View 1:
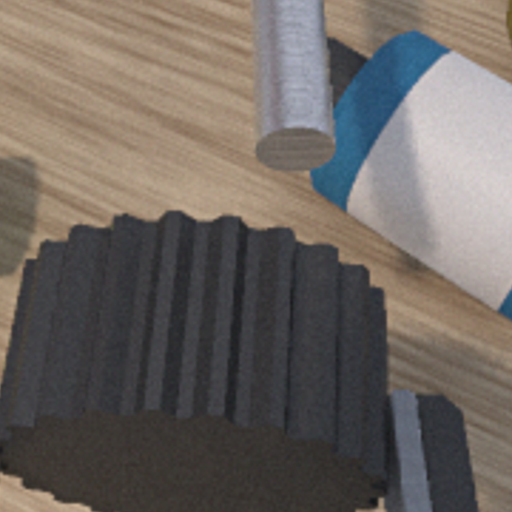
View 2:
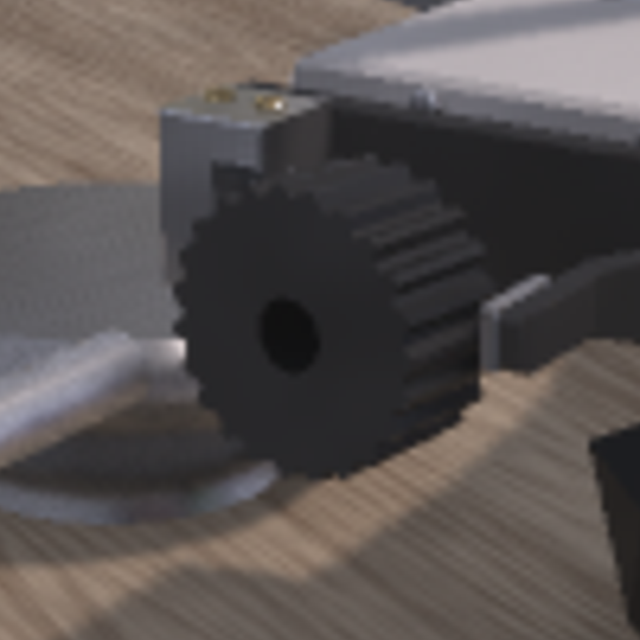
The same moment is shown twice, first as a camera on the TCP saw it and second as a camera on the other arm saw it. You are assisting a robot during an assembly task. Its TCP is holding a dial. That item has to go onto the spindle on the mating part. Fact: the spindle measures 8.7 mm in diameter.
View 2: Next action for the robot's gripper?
Swing the dial's rear end 3° toward the top of the picture and 4° to the far side, pivoting on its leading end. Shift the dial 5 mm toward the top of the picture and 9 mm to the far side. Then push it straight on.
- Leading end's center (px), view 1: (202, 303)
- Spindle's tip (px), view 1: (295, 150)
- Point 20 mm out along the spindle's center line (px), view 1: (304, 318)
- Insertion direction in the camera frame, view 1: [0.02, -0.85, 0.53]
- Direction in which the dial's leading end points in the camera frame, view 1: [0.10, -0.85, 0.51]
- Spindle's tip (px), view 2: (119, 367)
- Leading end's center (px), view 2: (288, 336)
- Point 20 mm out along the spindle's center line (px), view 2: (223, 319)
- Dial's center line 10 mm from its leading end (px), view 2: (341, 315)
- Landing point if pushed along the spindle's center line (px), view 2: (193, 382)
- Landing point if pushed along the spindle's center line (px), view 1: (202, 146)
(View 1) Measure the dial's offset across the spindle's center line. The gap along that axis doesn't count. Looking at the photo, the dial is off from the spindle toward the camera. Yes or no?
Yes
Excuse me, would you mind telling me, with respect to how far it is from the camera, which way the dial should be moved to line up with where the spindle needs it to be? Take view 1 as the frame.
Farther from the camera
